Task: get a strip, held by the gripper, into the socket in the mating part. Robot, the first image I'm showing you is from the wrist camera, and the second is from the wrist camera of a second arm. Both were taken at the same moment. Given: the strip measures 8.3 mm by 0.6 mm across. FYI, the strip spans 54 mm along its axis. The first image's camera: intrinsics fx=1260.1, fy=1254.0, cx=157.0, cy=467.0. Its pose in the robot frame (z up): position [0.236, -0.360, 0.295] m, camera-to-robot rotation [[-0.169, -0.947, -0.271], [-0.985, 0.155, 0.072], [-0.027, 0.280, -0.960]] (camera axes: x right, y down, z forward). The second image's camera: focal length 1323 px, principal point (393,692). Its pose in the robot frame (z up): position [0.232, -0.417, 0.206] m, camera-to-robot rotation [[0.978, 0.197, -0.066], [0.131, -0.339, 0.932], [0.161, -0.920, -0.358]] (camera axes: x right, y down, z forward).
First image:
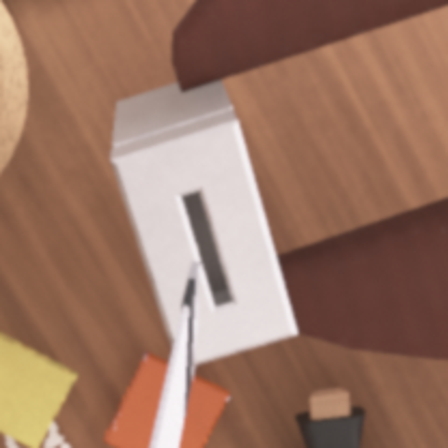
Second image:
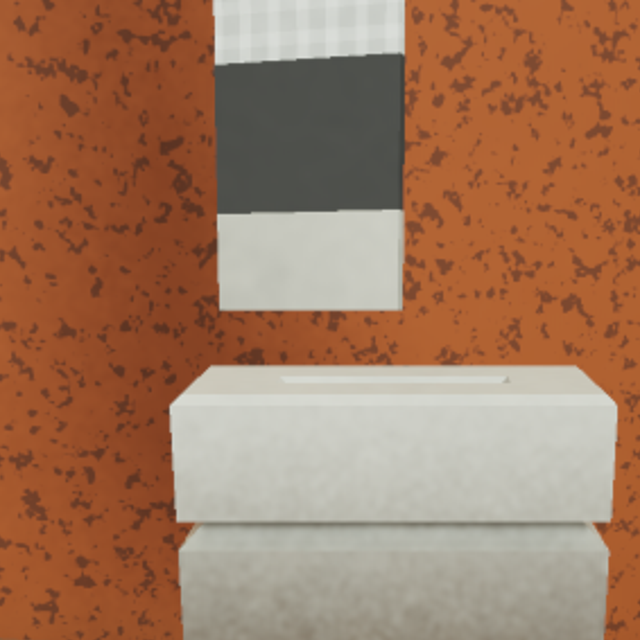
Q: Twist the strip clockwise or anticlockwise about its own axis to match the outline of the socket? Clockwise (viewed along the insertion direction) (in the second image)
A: Anticlockwise

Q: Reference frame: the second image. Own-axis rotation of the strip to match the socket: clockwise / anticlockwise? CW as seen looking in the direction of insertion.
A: Anticlockwise

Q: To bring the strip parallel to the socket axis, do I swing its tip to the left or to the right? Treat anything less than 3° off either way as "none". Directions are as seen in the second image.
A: none

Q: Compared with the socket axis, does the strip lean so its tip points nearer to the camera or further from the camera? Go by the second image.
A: Nearer

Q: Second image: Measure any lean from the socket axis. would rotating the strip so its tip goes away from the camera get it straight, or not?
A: yes

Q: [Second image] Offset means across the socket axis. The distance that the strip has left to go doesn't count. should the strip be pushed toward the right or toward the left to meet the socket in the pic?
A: toward the right

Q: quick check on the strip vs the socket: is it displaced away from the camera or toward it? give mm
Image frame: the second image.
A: away from the camera, 2 mm

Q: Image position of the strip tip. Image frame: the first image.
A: (193,314)

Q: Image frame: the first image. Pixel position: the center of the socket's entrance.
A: (207,251)

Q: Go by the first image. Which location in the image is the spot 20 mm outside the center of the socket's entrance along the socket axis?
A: (222,338)

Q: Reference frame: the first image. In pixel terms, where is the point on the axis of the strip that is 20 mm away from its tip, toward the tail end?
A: (170,422)

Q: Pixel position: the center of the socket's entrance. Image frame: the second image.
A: (393,379)

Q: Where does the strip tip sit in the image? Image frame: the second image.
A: (309,310)

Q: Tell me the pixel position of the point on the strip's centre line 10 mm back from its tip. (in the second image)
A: (307,60)

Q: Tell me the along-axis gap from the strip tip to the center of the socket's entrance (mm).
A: 3 mm

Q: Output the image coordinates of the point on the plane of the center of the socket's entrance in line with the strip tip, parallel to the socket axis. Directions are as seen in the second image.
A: (310,372)

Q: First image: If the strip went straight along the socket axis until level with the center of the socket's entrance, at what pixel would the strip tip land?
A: (192,303)
